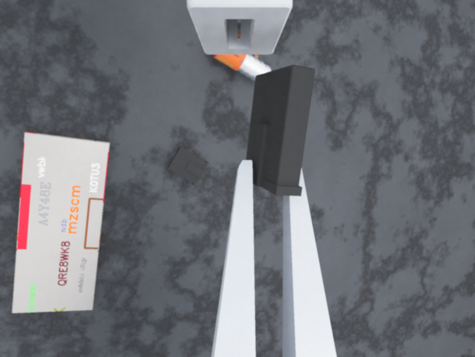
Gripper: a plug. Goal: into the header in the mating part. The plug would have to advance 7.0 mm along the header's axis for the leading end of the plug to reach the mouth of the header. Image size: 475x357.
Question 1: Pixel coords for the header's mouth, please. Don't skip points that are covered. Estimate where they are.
(239, 36)
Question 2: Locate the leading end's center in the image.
(282, 72)
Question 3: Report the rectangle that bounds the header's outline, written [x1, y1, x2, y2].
[223, 19, 255, 48]
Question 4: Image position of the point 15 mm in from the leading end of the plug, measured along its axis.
(274, 137)
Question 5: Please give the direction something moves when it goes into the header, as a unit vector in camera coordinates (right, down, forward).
[0.00, -0.99, -0.12]
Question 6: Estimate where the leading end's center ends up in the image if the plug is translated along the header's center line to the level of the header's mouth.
(282, 40)
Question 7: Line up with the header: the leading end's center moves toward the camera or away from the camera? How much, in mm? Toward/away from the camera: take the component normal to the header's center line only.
toward, 4 mm
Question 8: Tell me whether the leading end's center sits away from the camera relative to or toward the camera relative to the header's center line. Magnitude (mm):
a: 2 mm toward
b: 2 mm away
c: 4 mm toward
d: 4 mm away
d
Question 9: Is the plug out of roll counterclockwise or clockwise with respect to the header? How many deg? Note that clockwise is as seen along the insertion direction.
clockwise, 18°
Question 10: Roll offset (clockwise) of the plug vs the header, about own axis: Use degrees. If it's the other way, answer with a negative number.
18
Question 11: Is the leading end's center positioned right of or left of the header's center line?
right
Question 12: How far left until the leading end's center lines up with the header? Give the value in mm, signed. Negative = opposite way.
10
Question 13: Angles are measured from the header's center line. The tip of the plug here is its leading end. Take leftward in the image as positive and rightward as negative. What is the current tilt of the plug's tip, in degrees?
-6°
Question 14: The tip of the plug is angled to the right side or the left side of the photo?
It is angled to the right side.
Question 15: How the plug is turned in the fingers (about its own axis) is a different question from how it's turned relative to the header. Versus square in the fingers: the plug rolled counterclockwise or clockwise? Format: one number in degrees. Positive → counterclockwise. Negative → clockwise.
-15
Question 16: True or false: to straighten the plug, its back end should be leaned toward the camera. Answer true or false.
true
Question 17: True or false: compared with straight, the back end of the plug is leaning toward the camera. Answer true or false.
false
